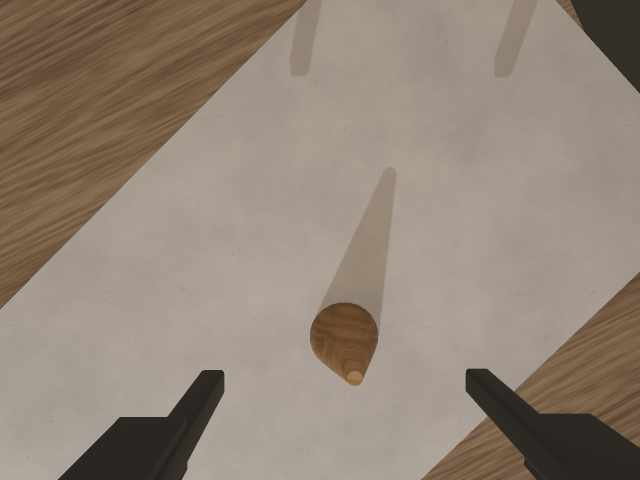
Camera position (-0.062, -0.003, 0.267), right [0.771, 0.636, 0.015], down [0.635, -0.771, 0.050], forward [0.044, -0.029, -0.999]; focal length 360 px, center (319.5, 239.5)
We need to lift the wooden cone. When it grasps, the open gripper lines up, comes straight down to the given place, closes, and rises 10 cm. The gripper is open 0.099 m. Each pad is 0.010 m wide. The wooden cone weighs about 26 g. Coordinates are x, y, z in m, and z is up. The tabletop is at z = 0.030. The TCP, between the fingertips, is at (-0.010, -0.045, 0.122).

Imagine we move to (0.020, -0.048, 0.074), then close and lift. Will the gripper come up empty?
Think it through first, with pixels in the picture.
Open fingertips: (286, 379) and (466, 378)
Their height above the table: 0.044 m
Way in: clear.
The fingers overlap it by 0.019 m from their tips.
They only catch its edge, so the first finger pushes it aside.
Answer: Yes.
